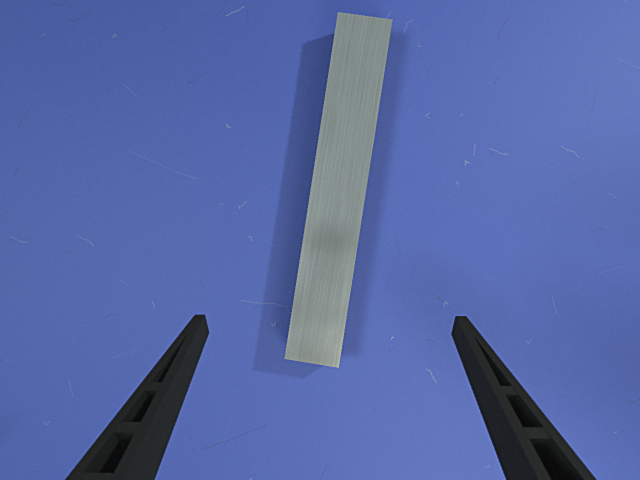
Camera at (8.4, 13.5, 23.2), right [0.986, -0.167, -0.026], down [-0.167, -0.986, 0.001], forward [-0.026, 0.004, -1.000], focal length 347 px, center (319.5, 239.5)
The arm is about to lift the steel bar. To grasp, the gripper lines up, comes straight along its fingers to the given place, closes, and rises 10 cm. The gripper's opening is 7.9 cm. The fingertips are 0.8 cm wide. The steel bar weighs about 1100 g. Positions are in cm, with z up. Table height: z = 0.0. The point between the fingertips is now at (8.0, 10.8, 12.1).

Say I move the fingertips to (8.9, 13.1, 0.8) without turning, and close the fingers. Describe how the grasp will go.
It swings in the fingers, since they grip too far from its center of mass.
